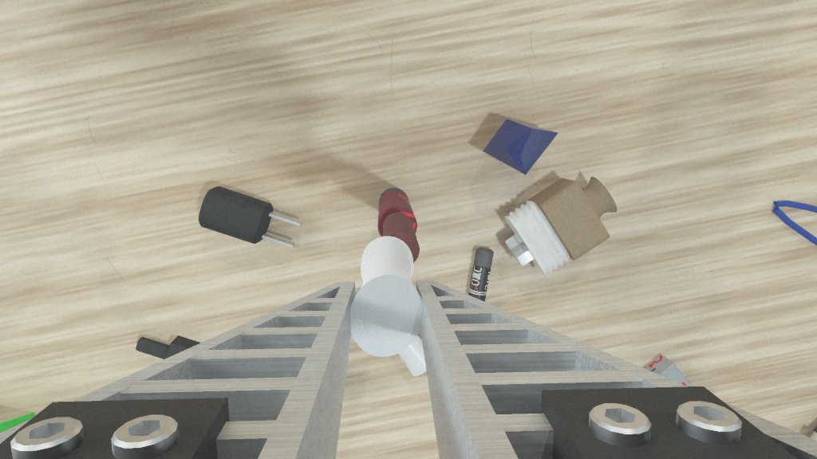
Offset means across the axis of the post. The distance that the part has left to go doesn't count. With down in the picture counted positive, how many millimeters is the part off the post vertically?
3.1 mm
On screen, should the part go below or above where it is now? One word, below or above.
above
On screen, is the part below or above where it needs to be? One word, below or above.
below
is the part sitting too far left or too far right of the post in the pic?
too far left
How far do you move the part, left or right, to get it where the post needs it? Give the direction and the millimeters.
4.6 mm right
